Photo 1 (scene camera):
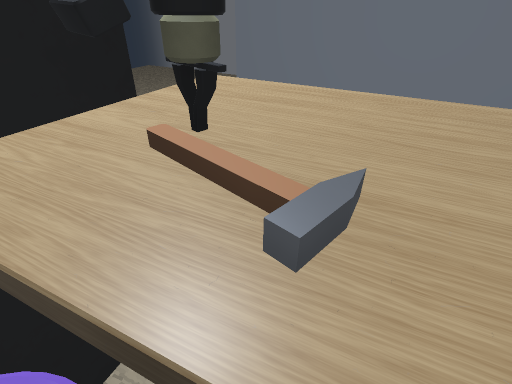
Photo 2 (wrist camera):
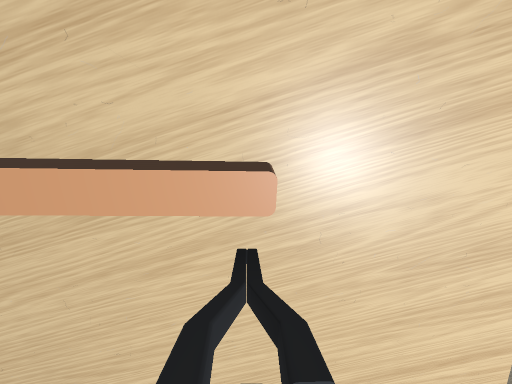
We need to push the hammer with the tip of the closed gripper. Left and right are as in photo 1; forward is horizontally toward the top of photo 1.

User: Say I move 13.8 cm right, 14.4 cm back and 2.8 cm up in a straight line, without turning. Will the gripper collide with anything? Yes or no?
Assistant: No
